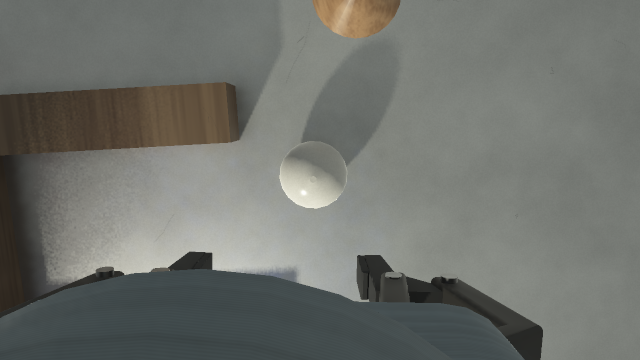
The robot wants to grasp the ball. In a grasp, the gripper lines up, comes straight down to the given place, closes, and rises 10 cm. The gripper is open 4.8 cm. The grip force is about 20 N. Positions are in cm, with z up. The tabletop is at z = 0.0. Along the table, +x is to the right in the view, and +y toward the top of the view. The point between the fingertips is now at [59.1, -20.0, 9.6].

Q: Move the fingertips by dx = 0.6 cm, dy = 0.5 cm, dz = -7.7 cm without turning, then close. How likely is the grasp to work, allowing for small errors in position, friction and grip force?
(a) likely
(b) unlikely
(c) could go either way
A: c

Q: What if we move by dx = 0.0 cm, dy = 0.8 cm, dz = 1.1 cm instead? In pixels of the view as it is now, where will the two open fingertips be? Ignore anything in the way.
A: [203, 250] and [359, 253]

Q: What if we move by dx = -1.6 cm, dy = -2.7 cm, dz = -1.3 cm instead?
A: [179, 322] and [308, 324]

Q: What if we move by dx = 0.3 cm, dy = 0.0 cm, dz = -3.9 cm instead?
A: [240, 234] and [354, 236]
